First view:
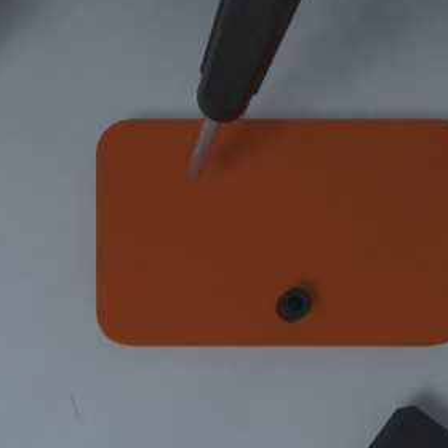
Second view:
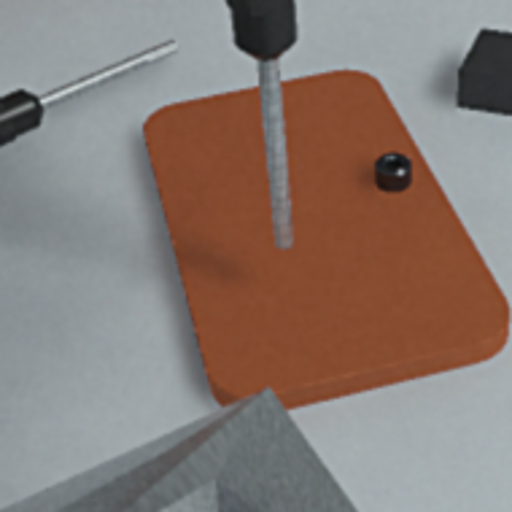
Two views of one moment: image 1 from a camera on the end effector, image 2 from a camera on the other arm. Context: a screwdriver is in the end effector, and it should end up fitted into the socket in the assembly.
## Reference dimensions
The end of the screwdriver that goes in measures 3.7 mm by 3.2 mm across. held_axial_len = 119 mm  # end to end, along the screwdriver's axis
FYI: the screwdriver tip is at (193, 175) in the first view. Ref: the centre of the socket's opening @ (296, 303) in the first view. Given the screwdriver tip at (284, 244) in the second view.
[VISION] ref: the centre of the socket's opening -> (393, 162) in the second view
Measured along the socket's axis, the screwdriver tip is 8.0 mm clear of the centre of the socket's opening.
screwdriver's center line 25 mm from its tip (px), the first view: (208, 136)
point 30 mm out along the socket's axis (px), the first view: (329, 275)
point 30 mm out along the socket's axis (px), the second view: (391, 44)
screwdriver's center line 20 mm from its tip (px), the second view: (276, 161)
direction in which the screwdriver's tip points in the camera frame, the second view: [0.05, 0.72, 0.69]
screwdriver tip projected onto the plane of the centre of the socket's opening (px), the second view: (287, 274)
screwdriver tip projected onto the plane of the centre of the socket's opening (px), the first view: (189, 186)
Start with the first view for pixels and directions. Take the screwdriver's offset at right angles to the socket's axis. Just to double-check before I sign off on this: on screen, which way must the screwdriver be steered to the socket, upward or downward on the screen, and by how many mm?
Downward, 31.6 mm
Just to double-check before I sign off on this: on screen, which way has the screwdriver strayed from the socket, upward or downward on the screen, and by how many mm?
Upward, 31.6 mm
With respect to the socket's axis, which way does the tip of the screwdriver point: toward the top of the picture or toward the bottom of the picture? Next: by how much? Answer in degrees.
up, 1°
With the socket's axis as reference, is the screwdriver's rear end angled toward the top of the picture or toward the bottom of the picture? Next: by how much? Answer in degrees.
down, 1°
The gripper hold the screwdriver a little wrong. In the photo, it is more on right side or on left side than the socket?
Left side
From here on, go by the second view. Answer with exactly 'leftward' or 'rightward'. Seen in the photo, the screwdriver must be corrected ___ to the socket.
rightward
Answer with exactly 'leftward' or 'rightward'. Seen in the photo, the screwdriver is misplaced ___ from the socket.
leftward
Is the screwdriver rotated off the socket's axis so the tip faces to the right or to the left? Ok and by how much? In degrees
left, 1°
